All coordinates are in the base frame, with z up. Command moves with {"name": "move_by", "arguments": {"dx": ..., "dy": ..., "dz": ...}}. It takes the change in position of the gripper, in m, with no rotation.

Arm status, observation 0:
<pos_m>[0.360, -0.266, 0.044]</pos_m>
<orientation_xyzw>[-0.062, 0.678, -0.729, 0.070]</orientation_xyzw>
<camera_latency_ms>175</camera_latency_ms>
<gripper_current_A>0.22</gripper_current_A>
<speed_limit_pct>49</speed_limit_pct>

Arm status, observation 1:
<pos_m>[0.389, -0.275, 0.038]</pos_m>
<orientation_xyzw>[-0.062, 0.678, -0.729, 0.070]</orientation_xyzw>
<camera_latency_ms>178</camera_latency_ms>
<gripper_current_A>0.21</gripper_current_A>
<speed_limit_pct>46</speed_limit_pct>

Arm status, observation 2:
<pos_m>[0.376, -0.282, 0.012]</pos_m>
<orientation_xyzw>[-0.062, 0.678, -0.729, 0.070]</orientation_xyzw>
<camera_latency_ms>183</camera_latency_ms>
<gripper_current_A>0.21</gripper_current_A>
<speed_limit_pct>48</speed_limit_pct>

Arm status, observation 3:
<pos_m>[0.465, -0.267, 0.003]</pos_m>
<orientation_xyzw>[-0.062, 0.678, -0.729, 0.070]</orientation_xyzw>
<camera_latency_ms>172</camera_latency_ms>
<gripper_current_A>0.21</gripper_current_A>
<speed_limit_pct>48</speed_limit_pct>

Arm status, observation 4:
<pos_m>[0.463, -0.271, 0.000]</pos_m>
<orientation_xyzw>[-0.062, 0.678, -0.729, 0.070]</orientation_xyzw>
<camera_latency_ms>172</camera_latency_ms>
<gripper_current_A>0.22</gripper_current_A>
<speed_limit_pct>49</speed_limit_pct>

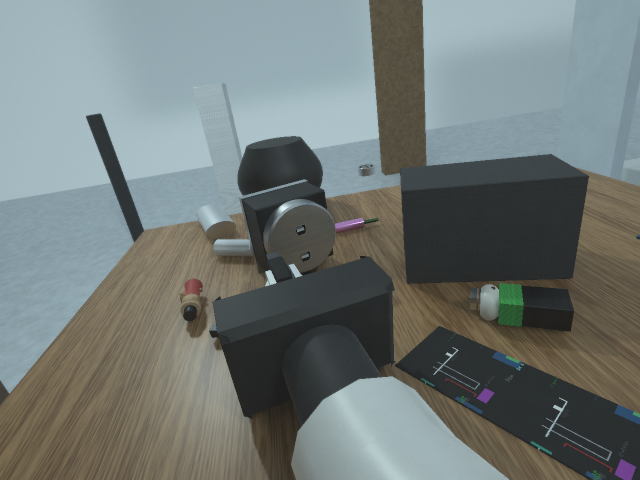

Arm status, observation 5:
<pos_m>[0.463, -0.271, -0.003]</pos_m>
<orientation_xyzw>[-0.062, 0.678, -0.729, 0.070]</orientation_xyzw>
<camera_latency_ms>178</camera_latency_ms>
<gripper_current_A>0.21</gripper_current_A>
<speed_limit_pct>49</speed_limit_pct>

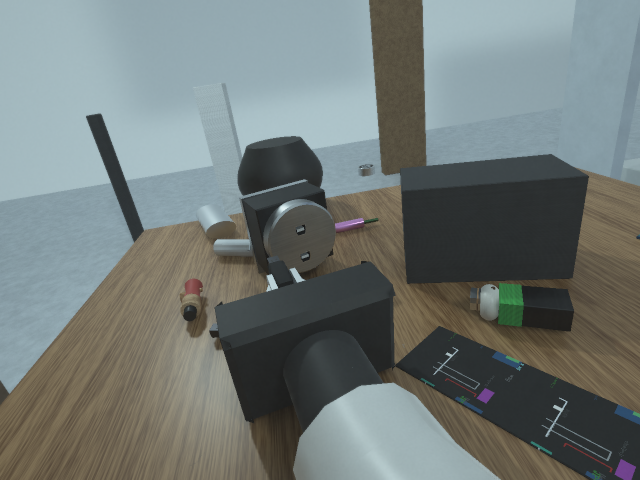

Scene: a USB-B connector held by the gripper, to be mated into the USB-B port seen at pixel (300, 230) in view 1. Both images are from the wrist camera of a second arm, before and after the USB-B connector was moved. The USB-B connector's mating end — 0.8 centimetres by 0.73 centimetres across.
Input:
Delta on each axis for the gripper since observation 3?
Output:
[-0.002, -0.004, -0.006]

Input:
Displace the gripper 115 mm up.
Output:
{"name": "move_by", "arguments": {"dx": 0.000, "dy": 0.000, "dz": 0.115}}
